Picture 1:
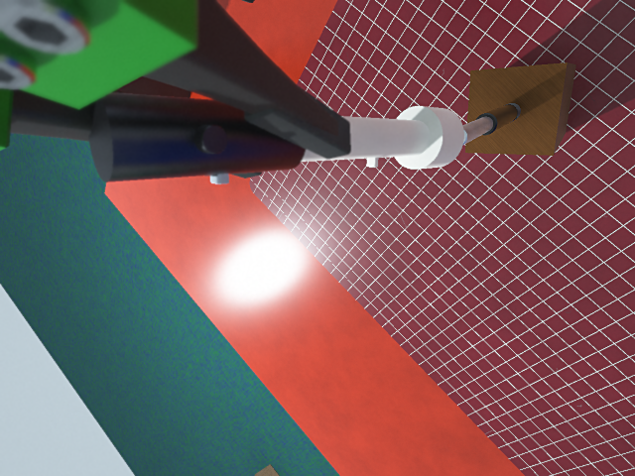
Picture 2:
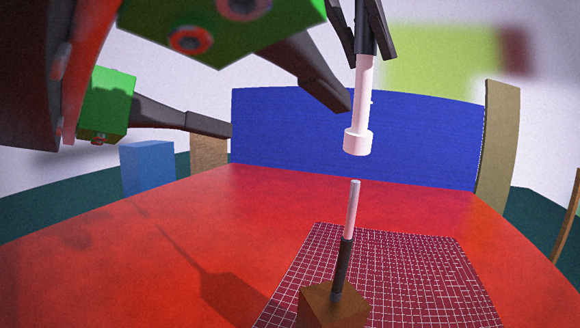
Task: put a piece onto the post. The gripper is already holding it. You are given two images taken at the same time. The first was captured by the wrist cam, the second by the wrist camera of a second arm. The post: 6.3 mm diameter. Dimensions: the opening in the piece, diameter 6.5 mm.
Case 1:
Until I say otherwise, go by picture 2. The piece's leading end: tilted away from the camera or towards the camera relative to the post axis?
away

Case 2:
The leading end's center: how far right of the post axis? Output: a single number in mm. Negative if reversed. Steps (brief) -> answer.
Leading end at (356, 150), post at (355, 180)
Gap along the axis ≈ 19.6 mm
Pushed straight on, it lands at (353, 181)
Its miss has a component of 2.5 px left
Scale that way ≈ 1.58 px/mm
Offset = 2.5 / 1.58 = 1.6 mm
Answer: -1.6

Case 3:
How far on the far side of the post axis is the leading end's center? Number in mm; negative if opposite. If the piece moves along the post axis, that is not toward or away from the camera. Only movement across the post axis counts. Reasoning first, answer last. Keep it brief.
Picture 2: leading end at (356, 150), post at (355, 180)
Picture 1: leading end at (437, 138), post at (457, 137)
Let g be the gap along the axis, d the offset away from picture 2's camera, and s the offset to the right in picture 2
s ≈ -1.6 mm
In picture 2 it looks 18.5 mm out along the axis: 0.97 g + 0.26 d = 18.5
In picture 1 it looks -2.4 mm across the axis (down is positive): 0.9 d + 0.44 s = -2.4
Solving: g = 19.6 mm, d = -1.9 mm
Answer: -1.9
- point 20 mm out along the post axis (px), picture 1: (438, 146)
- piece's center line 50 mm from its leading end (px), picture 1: (309, 138)
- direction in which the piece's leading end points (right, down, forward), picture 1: [0.74, -0.16, 0.65]
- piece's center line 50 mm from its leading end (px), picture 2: (364, 65)
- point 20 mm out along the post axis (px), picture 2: (359, 149)
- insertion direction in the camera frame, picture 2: [-0.04, 0.98, 0.21]
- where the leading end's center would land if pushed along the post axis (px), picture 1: (456, 130)

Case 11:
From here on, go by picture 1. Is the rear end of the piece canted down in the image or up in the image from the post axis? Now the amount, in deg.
up, 12°

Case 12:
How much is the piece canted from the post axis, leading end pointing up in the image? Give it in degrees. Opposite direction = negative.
-12
